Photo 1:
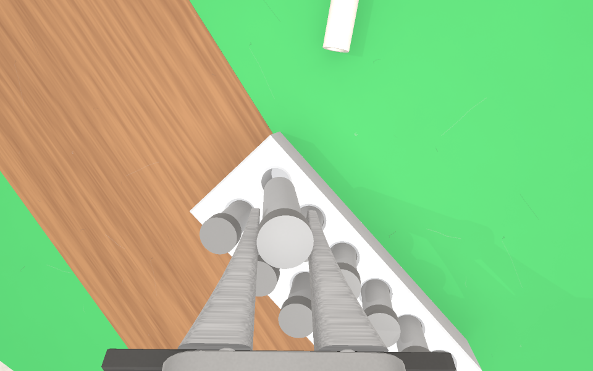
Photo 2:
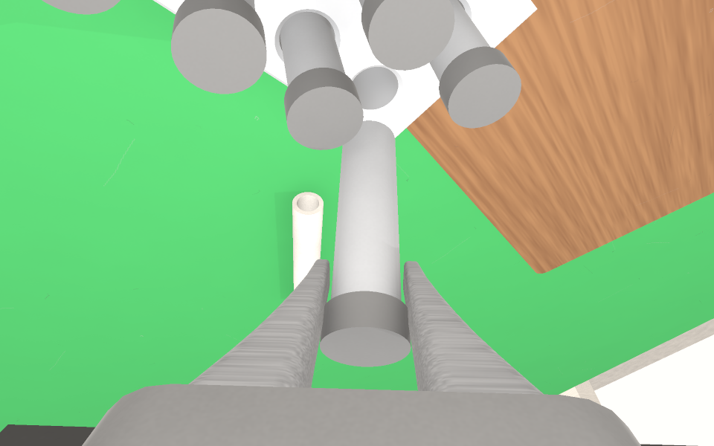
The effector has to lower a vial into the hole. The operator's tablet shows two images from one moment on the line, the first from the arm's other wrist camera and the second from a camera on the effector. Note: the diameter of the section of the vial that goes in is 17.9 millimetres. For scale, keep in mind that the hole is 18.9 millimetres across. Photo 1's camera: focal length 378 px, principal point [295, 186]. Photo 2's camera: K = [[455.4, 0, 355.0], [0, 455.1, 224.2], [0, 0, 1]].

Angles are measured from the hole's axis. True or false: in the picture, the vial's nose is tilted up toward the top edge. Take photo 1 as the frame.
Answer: True

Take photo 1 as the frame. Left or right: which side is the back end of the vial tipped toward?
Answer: Right

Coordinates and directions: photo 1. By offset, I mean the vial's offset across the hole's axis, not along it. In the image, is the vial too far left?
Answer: No

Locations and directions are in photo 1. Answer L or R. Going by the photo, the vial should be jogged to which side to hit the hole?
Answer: L
